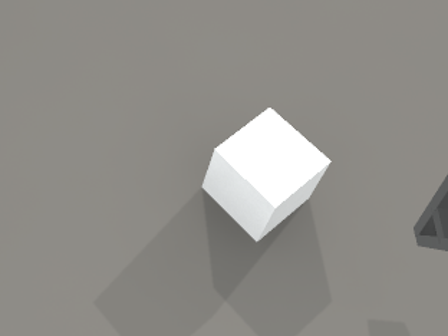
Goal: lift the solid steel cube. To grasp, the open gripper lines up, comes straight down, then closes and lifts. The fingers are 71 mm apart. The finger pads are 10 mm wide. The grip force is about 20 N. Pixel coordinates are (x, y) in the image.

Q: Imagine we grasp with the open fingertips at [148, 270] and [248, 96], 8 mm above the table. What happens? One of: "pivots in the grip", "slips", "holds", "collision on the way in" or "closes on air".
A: slips
